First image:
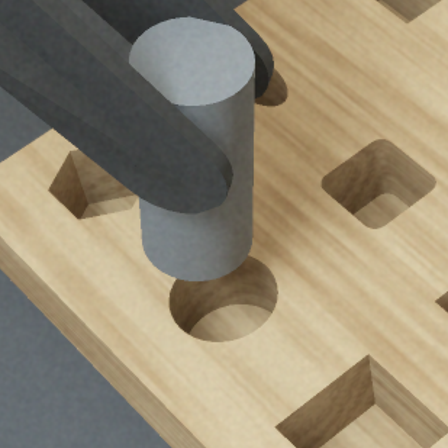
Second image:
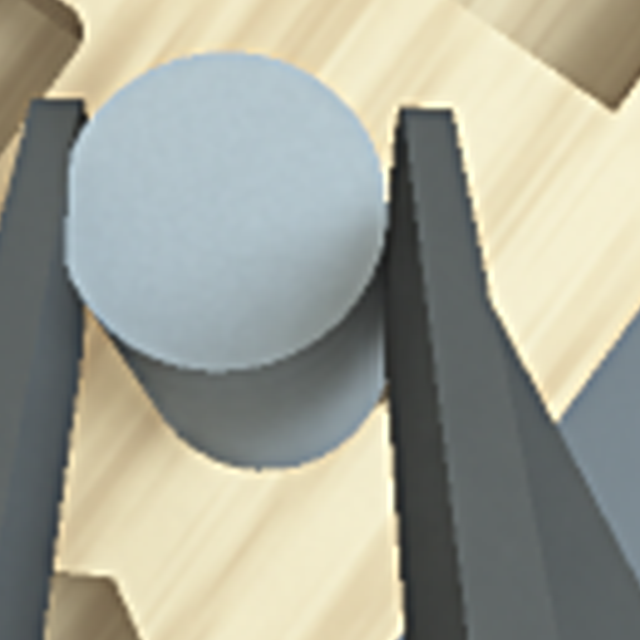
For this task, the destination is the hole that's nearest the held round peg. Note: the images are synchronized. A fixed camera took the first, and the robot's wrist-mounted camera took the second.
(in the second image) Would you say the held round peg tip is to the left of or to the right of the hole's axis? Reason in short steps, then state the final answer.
Tip at x=264, y=348, hole at x=314, y=306
Gap along the axis ≈ 12.1 mm
Pushed straight in, it lands at x=264, y=356
Its miss has a component of 49.9 px left
Scale that way ≈ 11.06 px/mm
Offset = 49.9 / 11.06 = 4.5 mm
Answer: left

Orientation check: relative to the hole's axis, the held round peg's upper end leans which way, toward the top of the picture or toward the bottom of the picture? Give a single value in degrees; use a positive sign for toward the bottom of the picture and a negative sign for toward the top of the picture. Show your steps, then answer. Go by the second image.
Tip at x=264, y=348
30 mm back along its center line: x=240, y=269
If it were straight, that would be at x=265, y=322
The difference has a component of 54.1 px toward the top of the picture
At about 13.9 px/mm, that's 54.1 / 13.9 = 3.9 mm
Its upper end leans asin(3.9 / 30) = 7° that way, so its tip points toward the bottom of the picture
Answer: -7

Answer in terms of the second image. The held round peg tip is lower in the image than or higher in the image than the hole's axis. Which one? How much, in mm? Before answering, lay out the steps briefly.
Tip at x=264, y=348, hole at x=314, y=306
Gap along the axis ≈ 12.1 mm
Pushed straight in, it lands at x=264, y=356
Its miss has a component of 50.3 px toward the bottom of the picture
Scale that way ≈ 11.0 px/mm
Offset = 50.3 / 11.0 = 4.6 mm
Answer: lower, 4.6 mm

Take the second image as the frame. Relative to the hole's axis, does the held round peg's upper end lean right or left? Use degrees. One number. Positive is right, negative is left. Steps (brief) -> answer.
Tip at x=264, y=348
30 mm back along its center line: x=240, y=269
If it were straight, that would be at x=265, y=322
The difference has a component of 25.6 px left
At about 13.99 px/mm, that's 25.6 / 13.99 = 1.8 mm
Its upper end leans asin(1.8 / 30) = 3° that way, so its tip points right
Answer: -3
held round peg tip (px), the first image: x=197, y=237
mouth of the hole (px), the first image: x=223, y=296
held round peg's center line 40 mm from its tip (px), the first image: x=193, y=90
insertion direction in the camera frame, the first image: [0.07, 0.57, 0.82]
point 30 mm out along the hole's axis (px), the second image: x=323, y=274
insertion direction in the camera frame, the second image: [0.07, 0.06, 1.00]
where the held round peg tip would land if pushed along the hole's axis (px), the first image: x=207, y=275

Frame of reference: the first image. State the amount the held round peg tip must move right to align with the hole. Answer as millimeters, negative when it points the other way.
2.0

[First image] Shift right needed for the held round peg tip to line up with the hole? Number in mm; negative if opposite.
2.0
